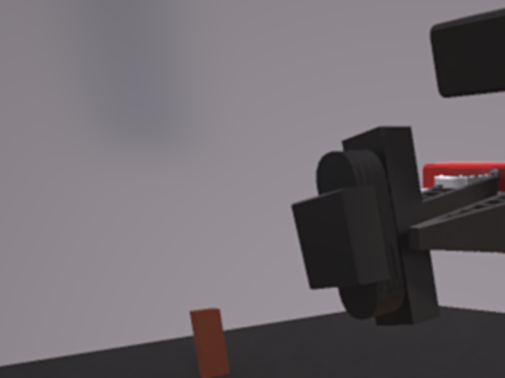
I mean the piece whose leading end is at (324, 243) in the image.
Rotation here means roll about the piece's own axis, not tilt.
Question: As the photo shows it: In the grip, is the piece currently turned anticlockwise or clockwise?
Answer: anticlockwise

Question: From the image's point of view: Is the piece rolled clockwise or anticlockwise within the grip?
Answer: anticlockwise

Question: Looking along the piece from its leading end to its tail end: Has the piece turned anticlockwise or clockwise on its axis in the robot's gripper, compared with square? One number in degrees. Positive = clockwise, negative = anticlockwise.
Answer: -11
